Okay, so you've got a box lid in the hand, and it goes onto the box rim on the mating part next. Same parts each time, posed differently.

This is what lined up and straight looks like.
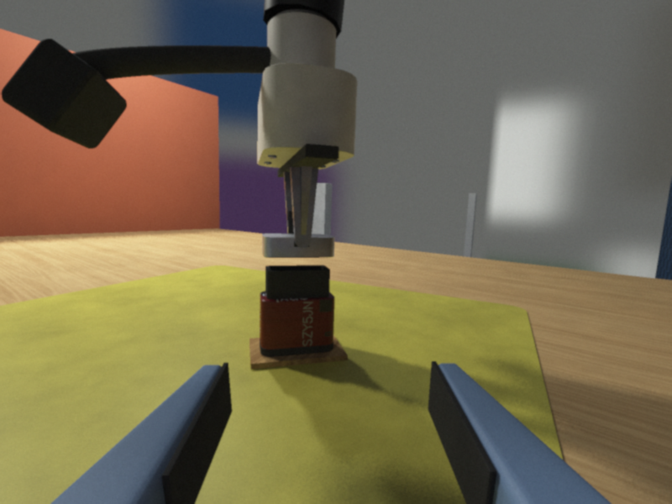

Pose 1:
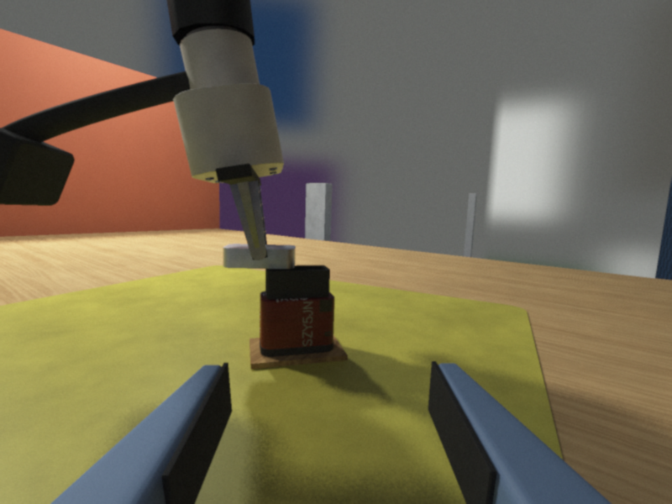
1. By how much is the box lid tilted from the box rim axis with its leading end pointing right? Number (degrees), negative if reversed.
0
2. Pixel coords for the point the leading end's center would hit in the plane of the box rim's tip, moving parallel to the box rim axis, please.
(260, 265)
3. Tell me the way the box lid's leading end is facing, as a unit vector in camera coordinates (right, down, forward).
[-0.03, 0.99, 0.14]

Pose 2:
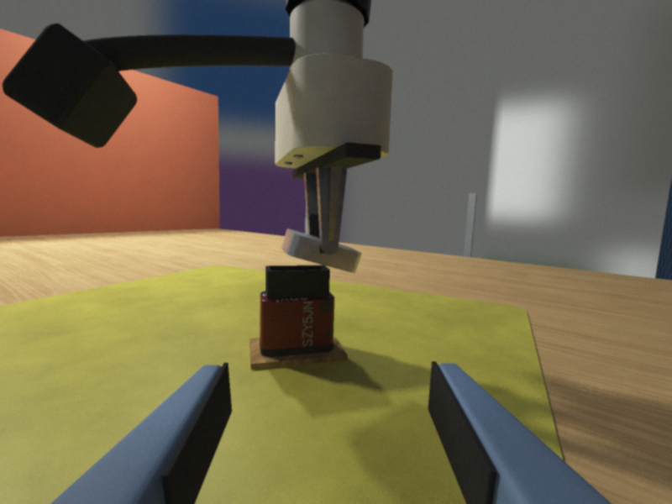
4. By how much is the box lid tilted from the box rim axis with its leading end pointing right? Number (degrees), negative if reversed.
-16
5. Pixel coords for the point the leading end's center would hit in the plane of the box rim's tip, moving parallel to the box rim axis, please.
(317, 272)
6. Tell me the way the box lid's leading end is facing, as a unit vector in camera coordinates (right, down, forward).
[-0.31, 0.95, 0.09]

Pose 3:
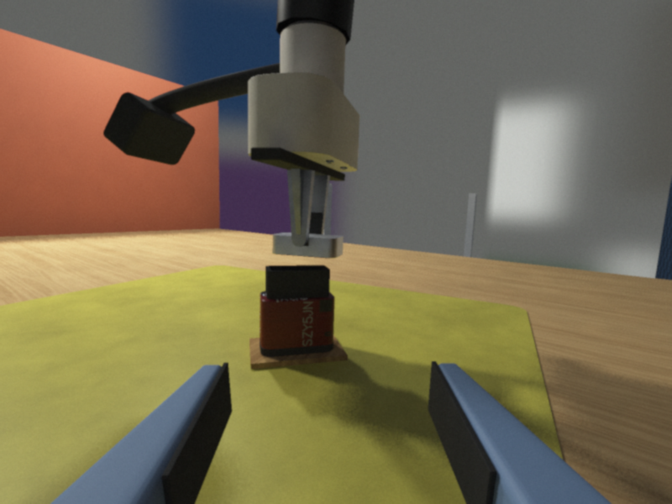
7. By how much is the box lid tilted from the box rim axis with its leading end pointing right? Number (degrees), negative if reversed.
0
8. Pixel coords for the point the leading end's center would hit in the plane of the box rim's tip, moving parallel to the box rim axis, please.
(307, 265)
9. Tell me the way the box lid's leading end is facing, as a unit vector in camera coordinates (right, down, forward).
[-0.03, 0.99, 0.14]

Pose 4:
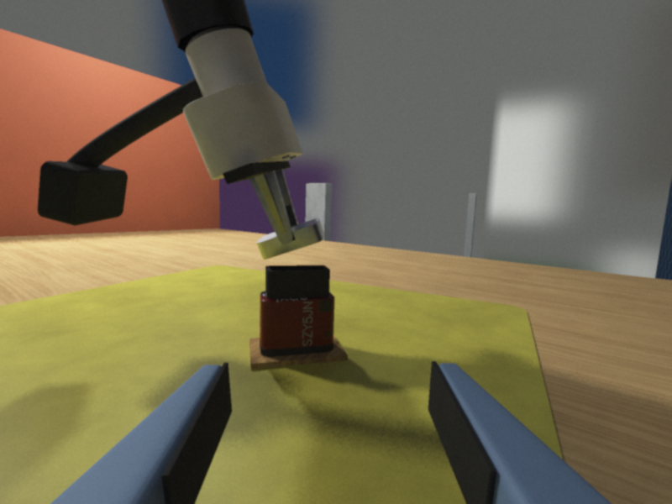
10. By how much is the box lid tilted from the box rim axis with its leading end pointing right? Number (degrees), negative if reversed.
21
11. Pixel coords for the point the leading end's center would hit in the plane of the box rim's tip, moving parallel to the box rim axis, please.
(294, 261)
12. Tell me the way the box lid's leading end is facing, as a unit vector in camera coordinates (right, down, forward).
[0.32, 0.91, 0.25]

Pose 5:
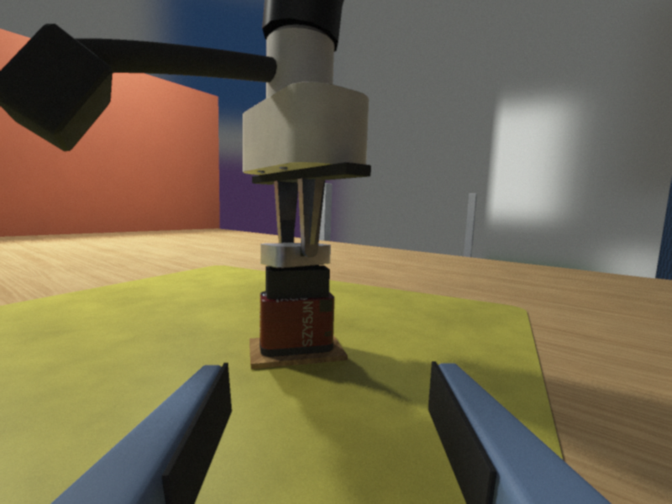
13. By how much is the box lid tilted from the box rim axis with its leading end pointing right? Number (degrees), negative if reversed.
-1
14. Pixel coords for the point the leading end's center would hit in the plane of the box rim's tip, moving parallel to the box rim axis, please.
(296, 267)
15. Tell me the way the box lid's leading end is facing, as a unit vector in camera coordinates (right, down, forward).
[-0.04, 0.99, 0.09]

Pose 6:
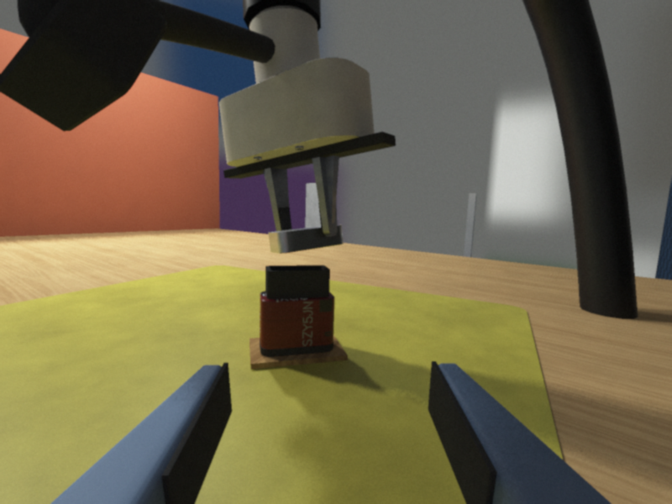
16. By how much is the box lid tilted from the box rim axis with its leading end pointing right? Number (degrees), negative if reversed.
7
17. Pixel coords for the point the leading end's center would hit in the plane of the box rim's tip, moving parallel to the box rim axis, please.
(307, 267)
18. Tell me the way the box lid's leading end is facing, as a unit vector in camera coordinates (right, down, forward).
[0.10, 0.99, 0.11]

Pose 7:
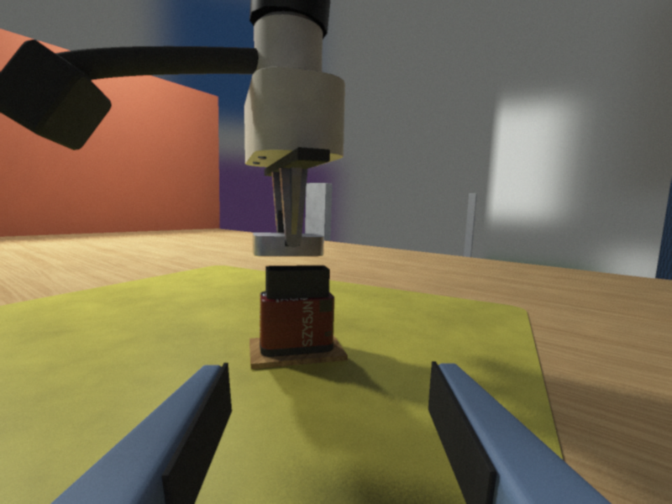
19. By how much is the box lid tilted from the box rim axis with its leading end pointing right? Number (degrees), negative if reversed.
0
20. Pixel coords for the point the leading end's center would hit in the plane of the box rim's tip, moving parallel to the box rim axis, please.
(287, 266)
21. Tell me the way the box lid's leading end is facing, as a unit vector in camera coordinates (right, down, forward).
[-0.04, 0.99, 0.13]
